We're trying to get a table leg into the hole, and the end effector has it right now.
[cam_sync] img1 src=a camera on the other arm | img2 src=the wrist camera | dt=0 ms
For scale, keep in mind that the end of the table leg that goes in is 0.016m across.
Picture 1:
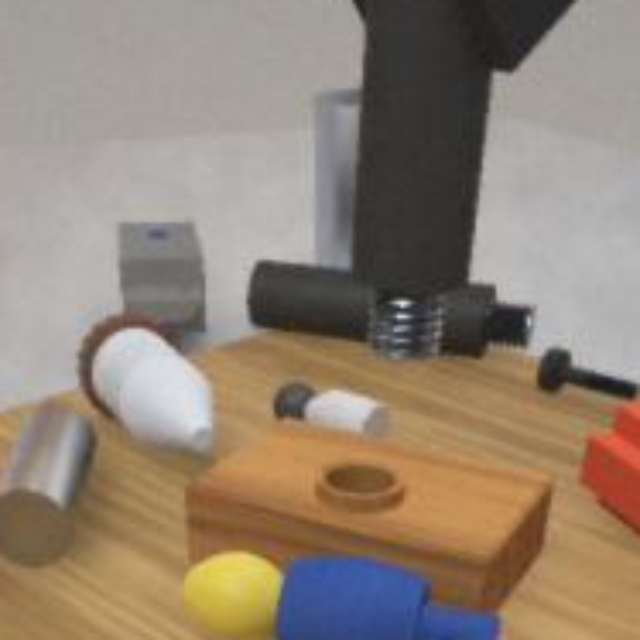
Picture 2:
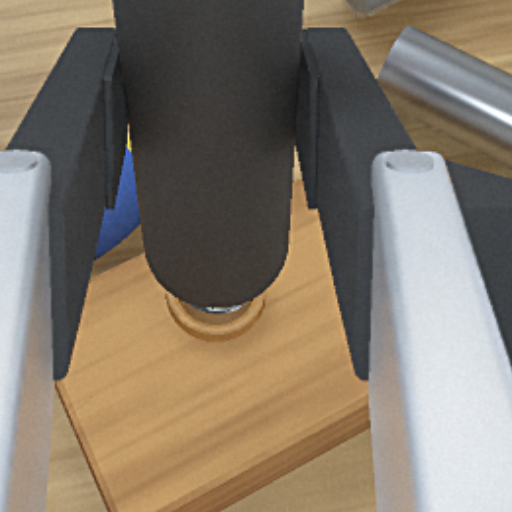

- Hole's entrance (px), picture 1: [360, 476]
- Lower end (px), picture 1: [402, 350]
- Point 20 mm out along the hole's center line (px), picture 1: [366, 391]
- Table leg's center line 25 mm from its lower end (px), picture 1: [413, 228]
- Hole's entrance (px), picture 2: [215, 284]
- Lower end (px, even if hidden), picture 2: [217, 275]
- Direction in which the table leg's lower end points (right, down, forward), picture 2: [0.02, 0.63, 0.78]
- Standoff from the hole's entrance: 27 mm
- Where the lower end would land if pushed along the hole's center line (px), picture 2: [217, 331]
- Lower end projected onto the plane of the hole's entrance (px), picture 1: [393, 466]

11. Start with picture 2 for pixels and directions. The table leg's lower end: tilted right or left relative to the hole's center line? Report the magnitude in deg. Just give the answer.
1° right

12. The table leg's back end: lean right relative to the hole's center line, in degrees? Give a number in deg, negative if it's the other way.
-1

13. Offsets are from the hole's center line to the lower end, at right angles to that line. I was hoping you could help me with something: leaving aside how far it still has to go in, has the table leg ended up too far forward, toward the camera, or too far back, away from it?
forward

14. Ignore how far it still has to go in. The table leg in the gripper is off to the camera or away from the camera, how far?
To the camera, 10 mm.

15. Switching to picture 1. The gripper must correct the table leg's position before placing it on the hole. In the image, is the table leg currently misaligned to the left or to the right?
To the right

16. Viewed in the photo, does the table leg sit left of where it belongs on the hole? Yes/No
No
